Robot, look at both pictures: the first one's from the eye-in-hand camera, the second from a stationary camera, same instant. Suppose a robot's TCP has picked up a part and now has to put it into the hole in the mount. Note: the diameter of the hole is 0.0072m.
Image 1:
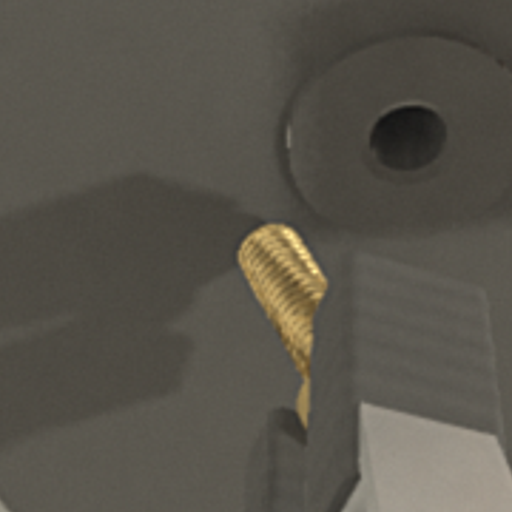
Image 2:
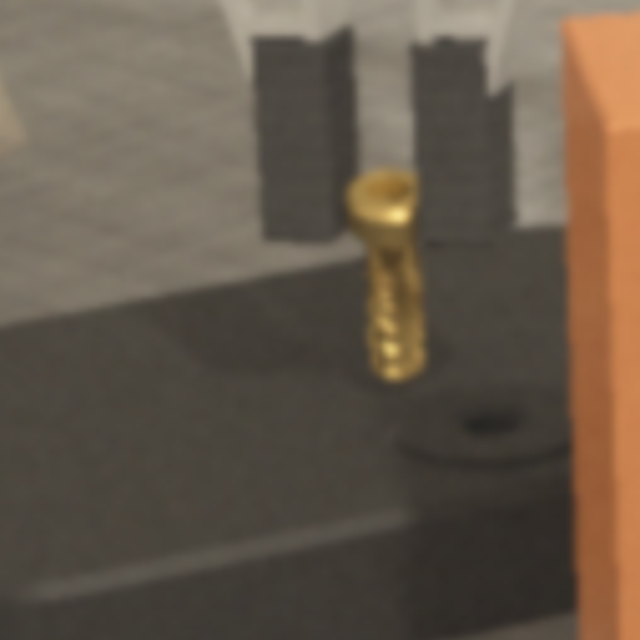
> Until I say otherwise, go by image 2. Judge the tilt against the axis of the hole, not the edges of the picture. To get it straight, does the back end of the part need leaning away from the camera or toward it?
Away from the camera
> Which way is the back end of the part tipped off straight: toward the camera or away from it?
The back end is tipped toward the camera.
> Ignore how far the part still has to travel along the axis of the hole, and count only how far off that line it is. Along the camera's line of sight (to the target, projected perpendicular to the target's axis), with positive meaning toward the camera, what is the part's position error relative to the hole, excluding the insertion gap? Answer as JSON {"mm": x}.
{"mm": -13}
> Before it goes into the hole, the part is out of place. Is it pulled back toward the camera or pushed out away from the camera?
Pushed out
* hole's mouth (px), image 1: (410, 144)
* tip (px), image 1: (268, 249)
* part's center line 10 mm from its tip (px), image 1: (307, 317)
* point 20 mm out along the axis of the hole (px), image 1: (450, 286)
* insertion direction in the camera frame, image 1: [-0.11, -0.59, 0.80]
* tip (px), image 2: (398, 363)
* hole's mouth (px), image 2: (491, 419)
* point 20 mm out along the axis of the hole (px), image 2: (484, 247)
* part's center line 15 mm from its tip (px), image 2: (392, 255)
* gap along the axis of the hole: 2 mm
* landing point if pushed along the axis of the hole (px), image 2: (399, 381)
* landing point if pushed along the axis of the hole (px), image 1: (266, 234)
